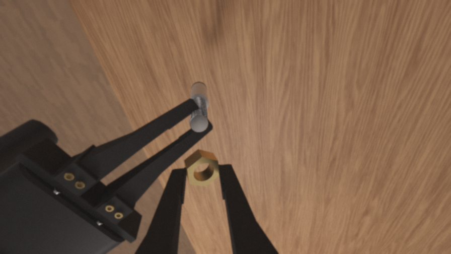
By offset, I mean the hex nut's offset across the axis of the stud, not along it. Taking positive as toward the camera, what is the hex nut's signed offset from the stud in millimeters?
-26 mm

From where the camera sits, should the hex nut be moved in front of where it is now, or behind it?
in front

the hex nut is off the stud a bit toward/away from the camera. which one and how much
away, 26 mm

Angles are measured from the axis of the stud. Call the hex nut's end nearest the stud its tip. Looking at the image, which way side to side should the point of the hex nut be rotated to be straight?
Right

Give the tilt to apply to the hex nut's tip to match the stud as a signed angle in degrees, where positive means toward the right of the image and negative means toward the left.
+15°
